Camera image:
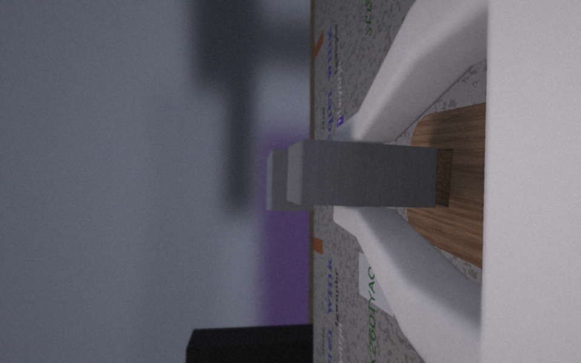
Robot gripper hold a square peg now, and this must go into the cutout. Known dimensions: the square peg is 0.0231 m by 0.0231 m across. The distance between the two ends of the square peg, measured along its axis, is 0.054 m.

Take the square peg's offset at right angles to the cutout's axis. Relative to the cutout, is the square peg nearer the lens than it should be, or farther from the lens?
Nearer
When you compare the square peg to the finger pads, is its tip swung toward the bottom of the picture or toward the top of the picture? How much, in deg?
1° down
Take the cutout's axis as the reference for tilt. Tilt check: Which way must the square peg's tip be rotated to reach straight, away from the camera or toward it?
The tip must be rotated 3° toward the camera.
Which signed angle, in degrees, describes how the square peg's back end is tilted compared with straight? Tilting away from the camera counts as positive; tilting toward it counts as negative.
-3°
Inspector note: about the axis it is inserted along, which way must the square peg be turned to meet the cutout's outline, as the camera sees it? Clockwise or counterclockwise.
clockwise
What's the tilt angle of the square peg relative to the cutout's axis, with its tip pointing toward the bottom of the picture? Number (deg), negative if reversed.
1
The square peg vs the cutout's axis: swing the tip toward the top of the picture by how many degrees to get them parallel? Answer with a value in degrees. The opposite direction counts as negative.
1
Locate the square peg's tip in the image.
(420, 178)
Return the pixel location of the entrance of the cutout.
(433, 176)
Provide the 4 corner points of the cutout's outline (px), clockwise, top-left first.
(420, 150), (452, 149), (447, 206), (417, 198)
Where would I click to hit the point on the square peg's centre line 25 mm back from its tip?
(364, 175)
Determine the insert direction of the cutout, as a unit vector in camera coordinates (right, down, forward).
[0.99, 0.03, 0.16]
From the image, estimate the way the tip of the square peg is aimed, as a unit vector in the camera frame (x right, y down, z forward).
[0.98, 0.04, 0.20]
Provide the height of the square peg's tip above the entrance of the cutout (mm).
9.9
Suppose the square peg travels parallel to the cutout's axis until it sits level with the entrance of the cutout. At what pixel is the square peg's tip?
(441, 178)
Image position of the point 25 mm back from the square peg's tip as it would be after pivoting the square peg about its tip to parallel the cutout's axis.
(363, 176)
